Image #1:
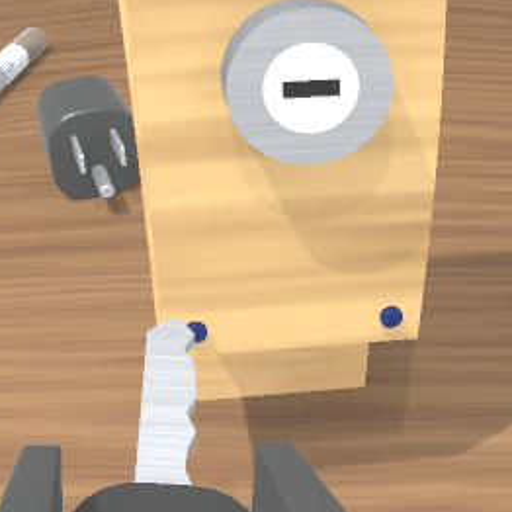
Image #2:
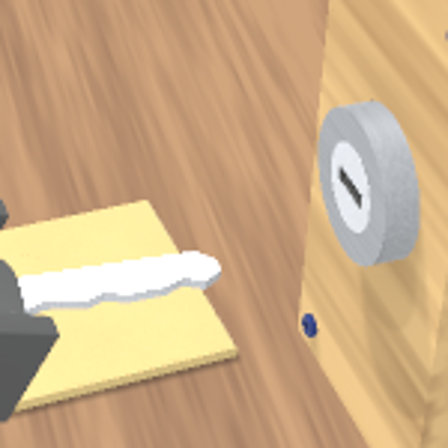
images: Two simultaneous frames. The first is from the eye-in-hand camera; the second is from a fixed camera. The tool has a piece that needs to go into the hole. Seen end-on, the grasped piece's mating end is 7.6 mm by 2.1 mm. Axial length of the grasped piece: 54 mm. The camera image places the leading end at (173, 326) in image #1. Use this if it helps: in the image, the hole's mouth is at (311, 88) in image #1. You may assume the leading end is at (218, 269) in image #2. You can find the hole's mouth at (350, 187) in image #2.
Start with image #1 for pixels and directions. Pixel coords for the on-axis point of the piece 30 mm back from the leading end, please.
(167, 480)
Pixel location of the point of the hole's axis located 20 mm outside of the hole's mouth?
(346, 149)
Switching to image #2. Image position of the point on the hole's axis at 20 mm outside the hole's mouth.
(221, 212)
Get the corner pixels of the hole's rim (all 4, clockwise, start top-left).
(340, 164), (362, 196), (360, 210), (338, 178)
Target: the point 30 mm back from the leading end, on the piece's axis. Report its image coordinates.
(34, 297)
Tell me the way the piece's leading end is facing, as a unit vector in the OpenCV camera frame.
[0.95, -0.14, 0.29]
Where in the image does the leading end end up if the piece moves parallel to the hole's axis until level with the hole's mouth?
(279, 256)
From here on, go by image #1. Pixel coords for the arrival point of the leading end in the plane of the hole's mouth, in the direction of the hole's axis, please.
(169, 284)
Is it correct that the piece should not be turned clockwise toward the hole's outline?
Yes
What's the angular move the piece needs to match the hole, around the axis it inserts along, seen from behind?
7 degrees counterclockwise
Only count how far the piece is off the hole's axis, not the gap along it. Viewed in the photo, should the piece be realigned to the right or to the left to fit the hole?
Right
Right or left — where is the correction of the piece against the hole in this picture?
Right
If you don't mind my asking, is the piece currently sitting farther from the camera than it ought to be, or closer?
farther
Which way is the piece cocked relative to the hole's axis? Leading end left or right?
right
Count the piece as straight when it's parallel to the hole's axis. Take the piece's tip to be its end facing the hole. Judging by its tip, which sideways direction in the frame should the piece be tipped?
Left
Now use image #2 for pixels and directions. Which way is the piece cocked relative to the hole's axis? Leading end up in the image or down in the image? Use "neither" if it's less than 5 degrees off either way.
neither
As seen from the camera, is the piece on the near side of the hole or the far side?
far
